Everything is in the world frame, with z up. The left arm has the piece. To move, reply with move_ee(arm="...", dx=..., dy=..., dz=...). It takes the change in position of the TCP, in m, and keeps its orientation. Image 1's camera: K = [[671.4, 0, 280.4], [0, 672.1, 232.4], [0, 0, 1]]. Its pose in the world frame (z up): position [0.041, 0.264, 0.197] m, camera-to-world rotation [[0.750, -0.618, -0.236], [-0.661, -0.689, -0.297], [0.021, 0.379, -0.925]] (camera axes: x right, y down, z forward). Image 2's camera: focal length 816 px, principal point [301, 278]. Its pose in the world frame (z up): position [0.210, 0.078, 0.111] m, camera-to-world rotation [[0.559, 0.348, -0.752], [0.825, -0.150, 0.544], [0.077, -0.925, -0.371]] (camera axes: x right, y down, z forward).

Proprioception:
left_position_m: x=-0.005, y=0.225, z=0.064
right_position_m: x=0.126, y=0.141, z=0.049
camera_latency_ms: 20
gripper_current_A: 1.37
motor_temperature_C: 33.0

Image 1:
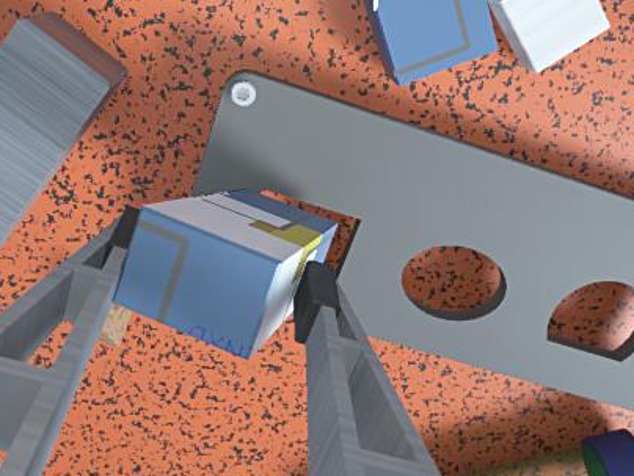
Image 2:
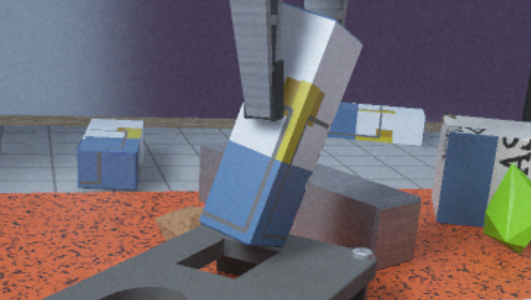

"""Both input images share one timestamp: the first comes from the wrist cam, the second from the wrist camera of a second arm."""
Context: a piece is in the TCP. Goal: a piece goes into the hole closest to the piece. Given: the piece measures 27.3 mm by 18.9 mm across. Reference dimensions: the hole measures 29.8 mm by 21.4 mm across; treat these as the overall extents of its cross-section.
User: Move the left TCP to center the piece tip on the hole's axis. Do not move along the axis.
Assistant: move_ee(arm="left", dx=0.002, dy=-0.006, dz=0.000)

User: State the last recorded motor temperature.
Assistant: 33.0 C
